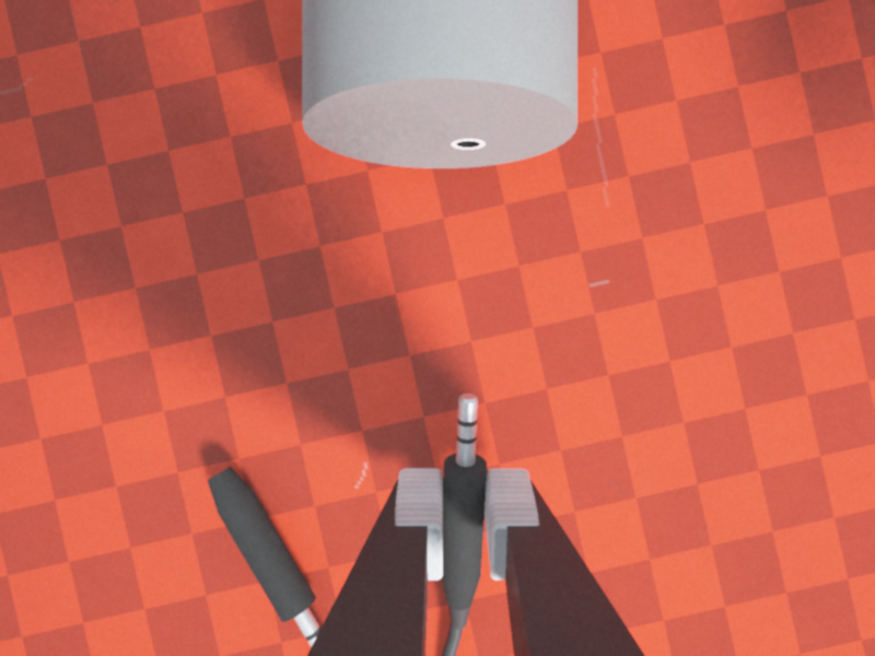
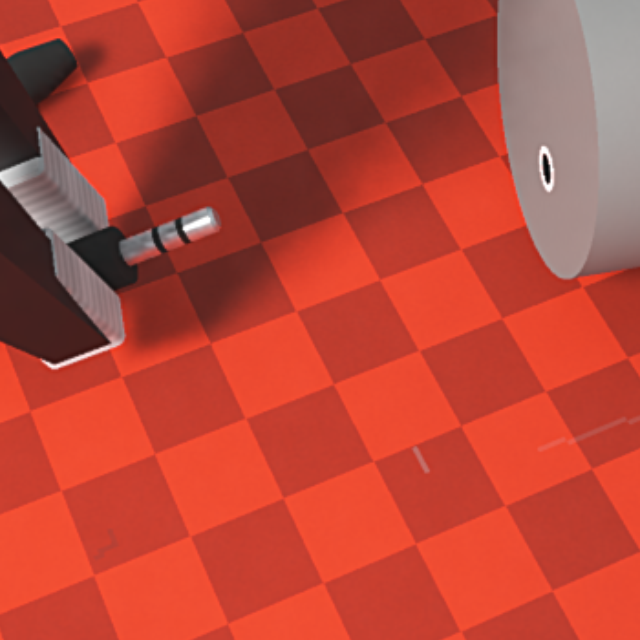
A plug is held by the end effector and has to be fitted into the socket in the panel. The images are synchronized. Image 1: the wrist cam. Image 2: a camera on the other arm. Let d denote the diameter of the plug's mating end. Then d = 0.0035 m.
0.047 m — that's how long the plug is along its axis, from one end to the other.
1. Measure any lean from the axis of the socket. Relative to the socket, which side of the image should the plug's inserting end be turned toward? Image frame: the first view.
Left
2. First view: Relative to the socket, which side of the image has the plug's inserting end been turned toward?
Right
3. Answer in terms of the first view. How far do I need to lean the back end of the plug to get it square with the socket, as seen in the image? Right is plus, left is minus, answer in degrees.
2°
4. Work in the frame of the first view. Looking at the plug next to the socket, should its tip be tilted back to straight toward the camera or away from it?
Its tip should be tilted back away from the camera.
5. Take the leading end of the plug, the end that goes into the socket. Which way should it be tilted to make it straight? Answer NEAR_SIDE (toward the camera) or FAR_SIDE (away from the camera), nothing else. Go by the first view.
FAR_SIDE
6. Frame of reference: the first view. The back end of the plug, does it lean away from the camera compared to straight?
Yes
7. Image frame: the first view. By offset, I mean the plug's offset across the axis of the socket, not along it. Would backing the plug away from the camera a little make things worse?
No
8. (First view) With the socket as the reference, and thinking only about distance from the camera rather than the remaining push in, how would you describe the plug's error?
Closer to the camera than the target
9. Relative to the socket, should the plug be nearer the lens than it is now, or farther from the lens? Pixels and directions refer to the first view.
Farther
